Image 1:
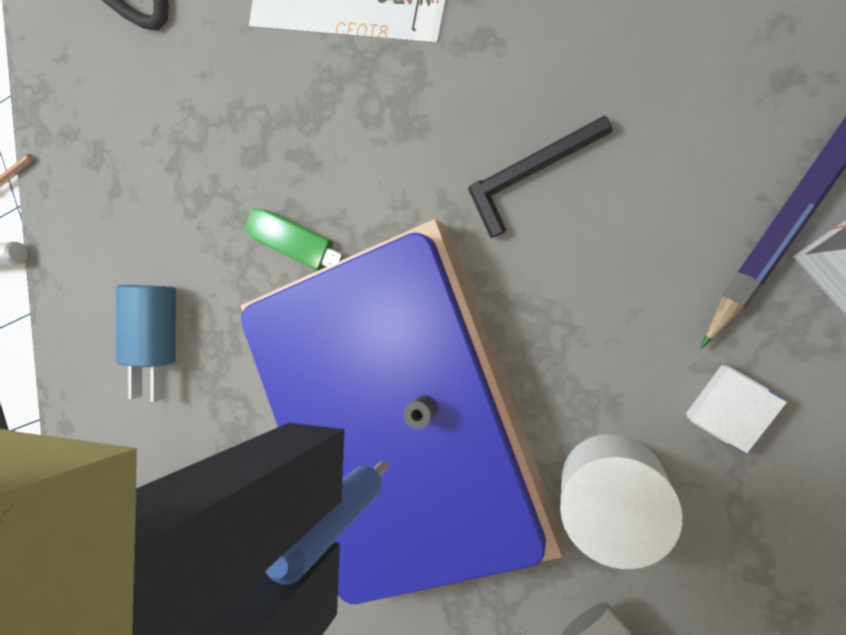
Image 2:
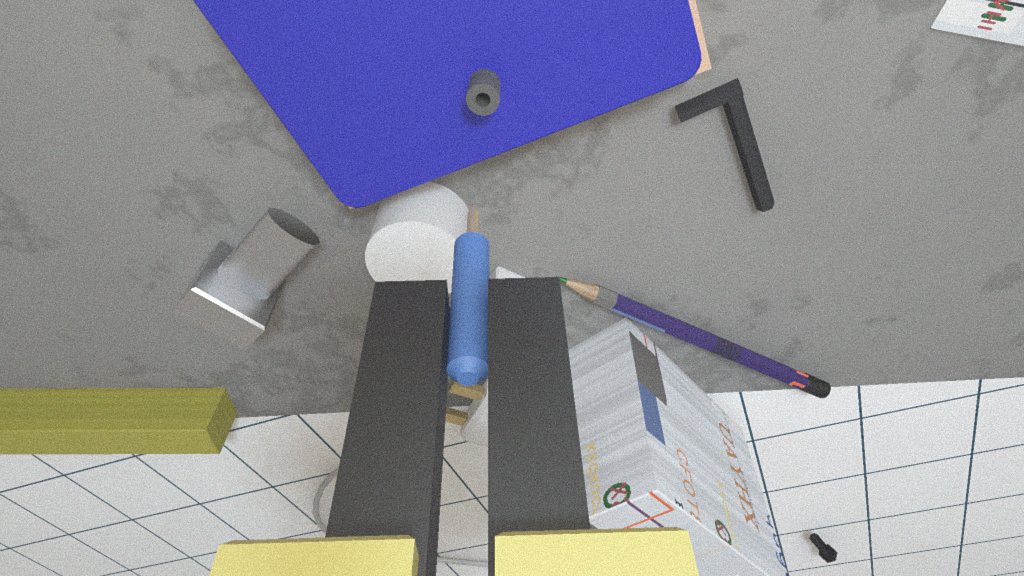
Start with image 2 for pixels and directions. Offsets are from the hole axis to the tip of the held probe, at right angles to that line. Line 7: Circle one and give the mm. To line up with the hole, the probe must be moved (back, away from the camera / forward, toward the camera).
Forward, toward the camera, 6 mm
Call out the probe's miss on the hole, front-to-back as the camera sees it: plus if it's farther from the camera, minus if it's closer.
+6 mm
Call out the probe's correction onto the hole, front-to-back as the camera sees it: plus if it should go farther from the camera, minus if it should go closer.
-6 mm
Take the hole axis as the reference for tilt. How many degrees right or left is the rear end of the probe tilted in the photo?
3° right.
